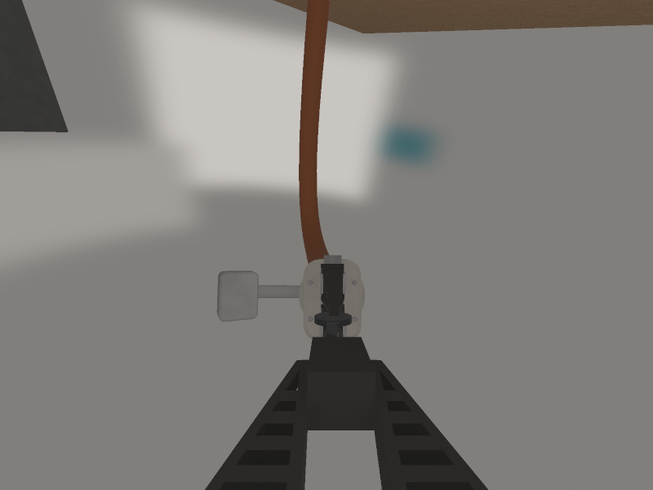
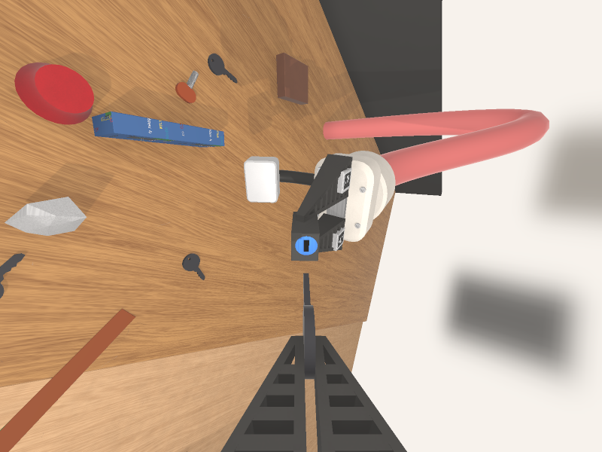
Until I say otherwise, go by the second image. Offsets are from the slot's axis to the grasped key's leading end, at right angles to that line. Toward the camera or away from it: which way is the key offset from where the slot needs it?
Away
